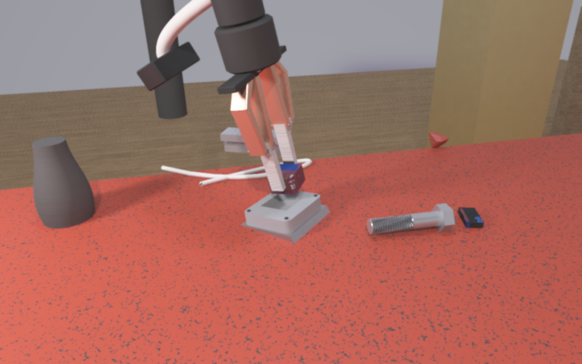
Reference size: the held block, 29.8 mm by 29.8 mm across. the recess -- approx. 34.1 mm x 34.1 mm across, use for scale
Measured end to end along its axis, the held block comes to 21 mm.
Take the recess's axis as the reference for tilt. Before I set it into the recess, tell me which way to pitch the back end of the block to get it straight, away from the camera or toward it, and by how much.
Away from the camera by 9°
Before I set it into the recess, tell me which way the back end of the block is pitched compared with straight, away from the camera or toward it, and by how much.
Toward the camera by 9°
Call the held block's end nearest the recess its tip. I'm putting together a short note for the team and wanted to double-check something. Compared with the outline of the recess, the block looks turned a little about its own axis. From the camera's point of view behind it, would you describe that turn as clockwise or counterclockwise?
Counterclockwise
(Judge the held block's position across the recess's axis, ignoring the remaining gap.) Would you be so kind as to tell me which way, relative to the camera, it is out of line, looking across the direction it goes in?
Away from the camera
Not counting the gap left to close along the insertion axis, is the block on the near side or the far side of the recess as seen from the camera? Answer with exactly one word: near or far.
far
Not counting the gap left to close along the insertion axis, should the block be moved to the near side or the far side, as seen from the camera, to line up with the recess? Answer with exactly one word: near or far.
near
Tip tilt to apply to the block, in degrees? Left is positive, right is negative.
+7°
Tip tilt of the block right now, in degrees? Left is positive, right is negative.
-7°
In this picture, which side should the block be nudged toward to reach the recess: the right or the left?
It should be nudged toward the left.
